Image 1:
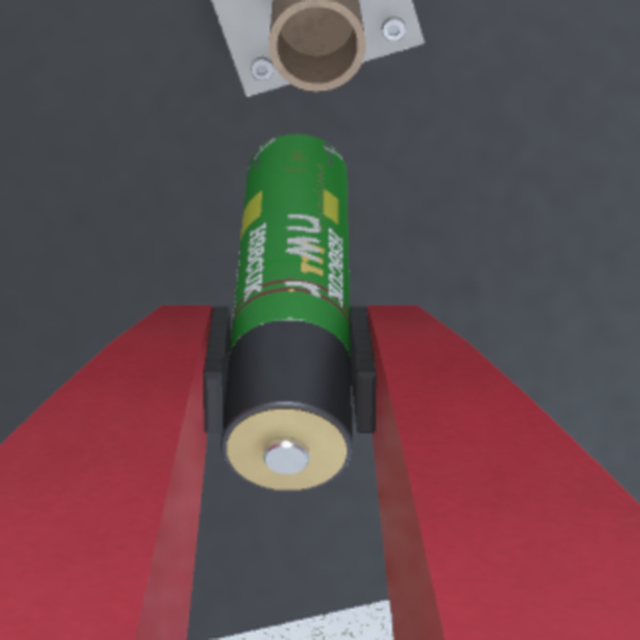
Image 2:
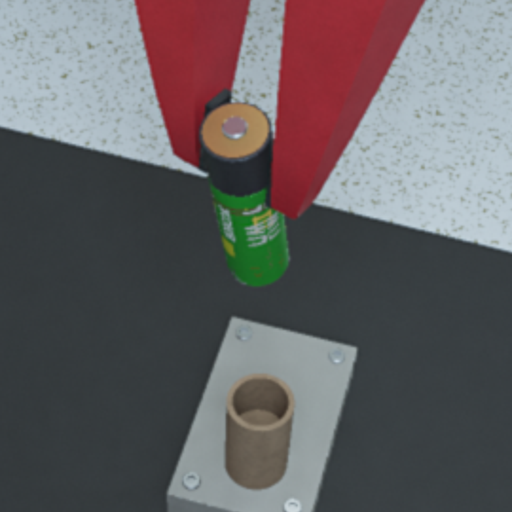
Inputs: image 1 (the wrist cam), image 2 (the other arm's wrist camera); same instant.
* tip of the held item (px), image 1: [297, 173]
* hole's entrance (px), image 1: [317, 45]
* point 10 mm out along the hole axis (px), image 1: [317, 63]
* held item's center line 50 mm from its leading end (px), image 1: [286, 450]
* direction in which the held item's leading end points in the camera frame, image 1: [0.03, -0.56, 0.83]
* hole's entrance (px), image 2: [260, 401]
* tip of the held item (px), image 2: [258, 259]
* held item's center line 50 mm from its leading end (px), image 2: [235, 130]
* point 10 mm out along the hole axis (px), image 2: [262, 380]
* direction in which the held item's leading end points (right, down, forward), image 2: [0.07, 0.47, 0.88]
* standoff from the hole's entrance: 57 mm
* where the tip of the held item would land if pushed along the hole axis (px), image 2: [249, 395]
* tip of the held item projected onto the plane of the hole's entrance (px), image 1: [298, 46]
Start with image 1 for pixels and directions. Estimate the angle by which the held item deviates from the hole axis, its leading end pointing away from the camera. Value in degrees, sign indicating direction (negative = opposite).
-12
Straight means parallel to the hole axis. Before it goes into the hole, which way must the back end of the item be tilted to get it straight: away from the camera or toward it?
The back end must be tilted 12° toward the camera.
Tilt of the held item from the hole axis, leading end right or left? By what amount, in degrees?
right, 1°
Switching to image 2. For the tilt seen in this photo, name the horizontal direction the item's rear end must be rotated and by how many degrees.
Right, 7°
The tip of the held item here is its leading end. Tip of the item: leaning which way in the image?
Right
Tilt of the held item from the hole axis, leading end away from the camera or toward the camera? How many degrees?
away, 10°
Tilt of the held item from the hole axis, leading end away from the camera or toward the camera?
away
